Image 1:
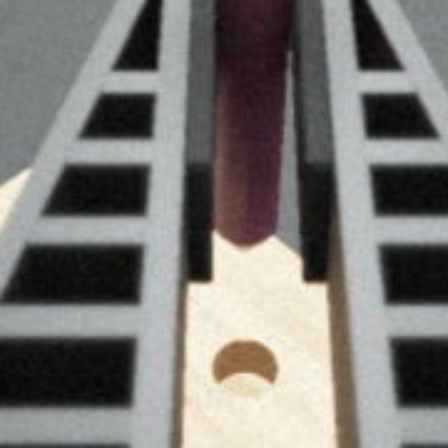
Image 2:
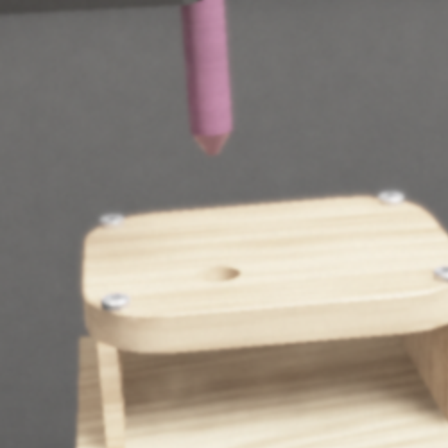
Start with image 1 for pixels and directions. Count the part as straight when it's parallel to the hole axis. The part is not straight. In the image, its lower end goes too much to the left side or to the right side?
left

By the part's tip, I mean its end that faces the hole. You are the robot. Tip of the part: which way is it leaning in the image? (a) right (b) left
b

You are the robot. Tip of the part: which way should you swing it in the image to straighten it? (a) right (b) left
a
